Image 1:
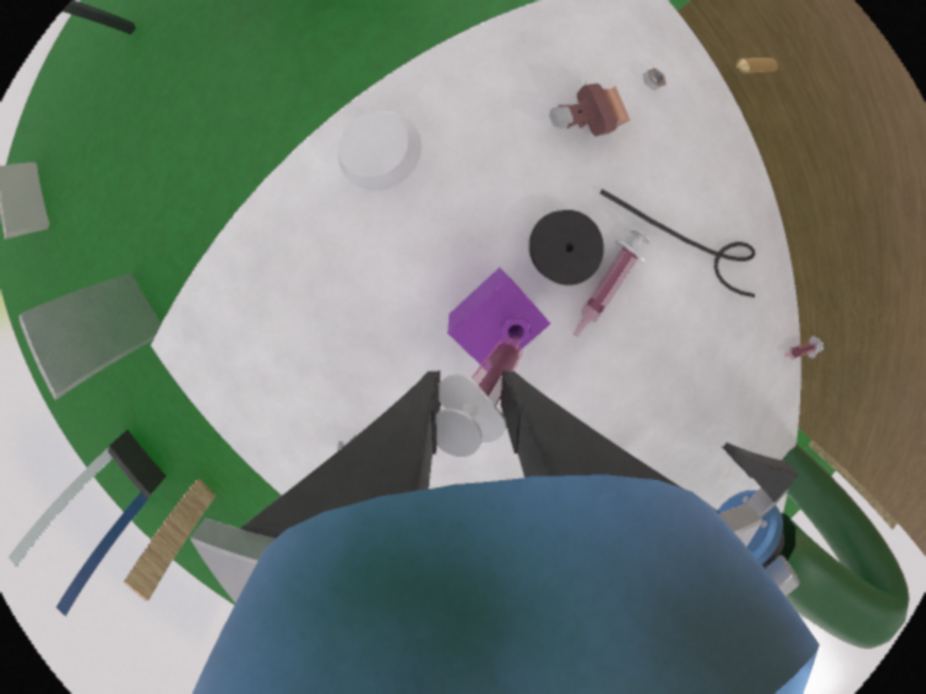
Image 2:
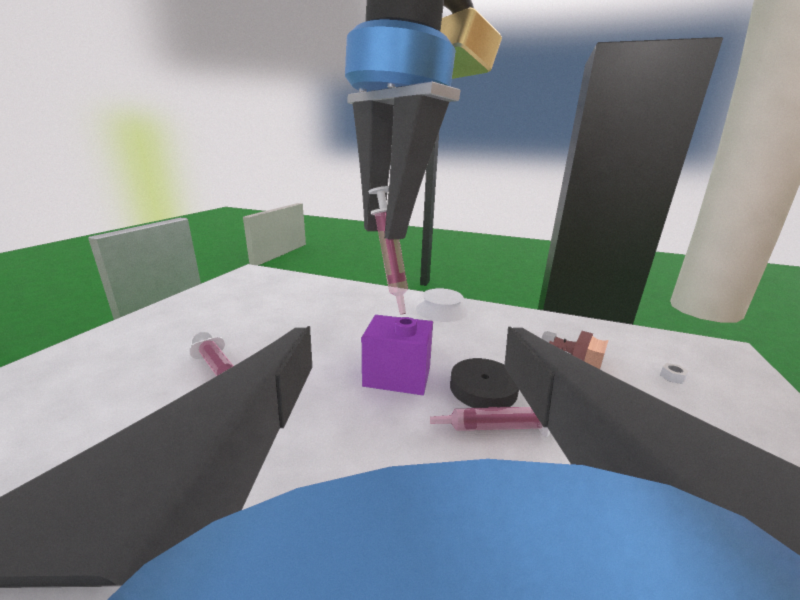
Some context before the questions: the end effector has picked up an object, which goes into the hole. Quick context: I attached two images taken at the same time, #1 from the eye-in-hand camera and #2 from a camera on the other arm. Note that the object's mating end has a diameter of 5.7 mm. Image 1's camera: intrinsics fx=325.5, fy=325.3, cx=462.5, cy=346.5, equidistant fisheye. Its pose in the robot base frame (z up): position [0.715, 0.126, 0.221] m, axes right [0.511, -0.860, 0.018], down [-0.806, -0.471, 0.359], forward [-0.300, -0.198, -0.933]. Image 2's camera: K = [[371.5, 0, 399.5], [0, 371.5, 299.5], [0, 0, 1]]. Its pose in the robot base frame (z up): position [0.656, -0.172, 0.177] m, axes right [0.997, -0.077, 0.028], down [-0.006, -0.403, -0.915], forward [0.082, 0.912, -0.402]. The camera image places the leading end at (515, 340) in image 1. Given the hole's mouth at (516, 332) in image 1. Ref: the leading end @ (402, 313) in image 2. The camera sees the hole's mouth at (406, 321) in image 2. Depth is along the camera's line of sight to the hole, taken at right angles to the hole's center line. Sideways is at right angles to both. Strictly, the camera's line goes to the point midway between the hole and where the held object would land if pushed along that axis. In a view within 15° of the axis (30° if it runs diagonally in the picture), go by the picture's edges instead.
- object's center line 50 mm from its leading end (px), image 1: (490, 379)
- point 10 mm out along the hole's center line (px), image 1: (519, 338)
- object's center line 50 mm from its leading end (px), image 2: (390, 245)
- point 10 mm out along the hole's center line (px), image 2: (406, 309)
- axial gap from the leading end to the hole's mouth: 6.4 mm
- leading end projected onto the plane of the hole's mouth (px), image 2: (402, 321)
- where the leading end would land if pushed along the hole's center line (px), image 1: (513, 336)

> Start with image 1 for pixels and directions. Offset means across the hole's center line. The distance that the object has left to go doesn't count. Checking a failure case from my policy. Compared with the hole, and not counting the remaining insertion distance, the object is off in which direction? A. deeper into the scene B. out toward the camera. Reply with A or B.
A

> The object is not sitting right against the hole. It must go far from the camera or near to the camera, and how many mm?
Near to the camera, by 1.5 mm.

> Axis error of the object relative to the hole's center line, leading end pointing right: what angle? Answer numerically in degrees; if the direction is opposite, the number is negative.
18

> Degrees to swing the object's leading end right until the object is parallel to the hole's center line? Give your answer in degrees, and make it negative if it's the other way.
-18

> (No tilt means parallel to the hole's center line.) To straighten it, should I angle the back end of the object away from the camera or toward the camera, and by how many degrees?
Away from the camera, 11 degrees

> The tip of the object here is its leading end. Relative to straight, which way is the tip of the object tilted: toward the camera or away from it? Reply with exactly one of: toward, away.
away

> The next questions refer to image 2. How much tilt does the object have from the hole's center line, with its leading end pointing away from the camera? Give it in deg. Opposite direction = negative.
-18

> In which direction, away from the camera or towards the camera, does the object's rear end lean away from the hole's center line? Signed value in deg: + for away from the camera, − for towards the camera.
18
